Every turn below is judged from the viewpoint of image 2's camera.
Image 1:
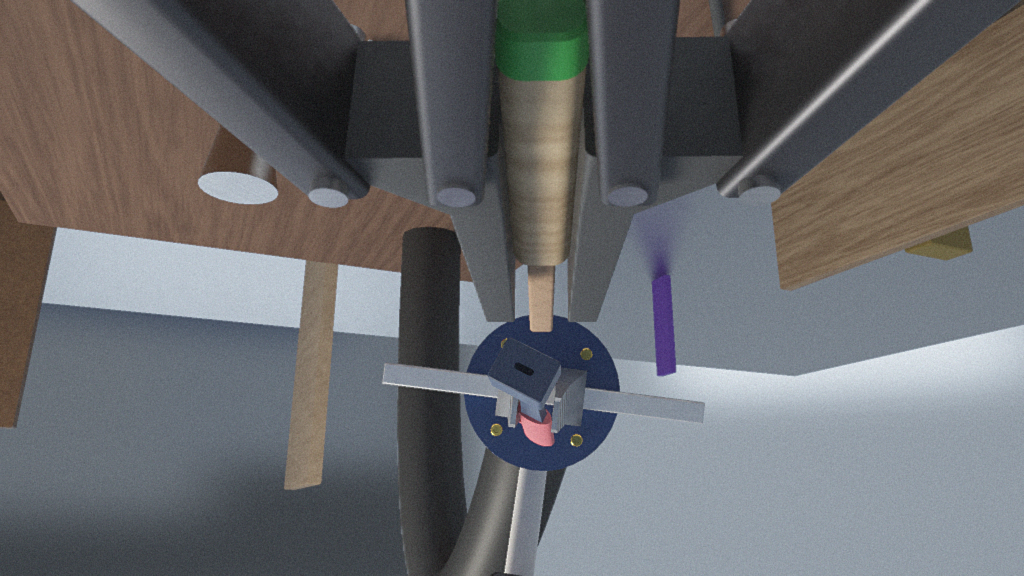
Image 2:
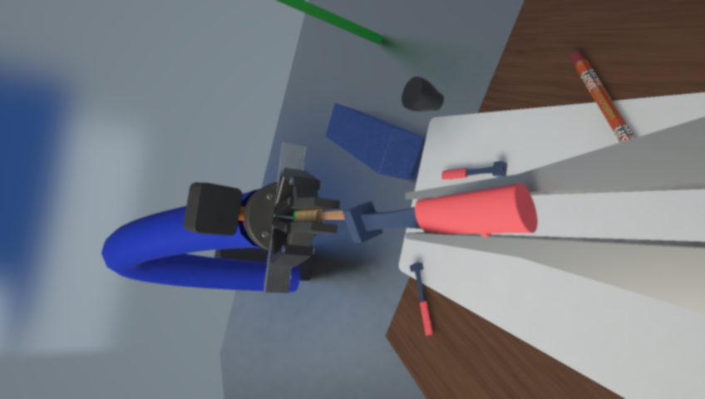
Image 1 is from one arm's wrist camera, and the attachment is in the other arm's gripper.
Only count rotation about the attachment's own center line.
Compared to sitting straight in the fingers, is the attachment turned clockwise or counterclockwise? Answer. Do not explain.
counterclockwise

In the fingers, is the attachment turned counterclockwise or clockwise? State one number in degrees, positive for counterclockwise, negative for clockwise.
20.7
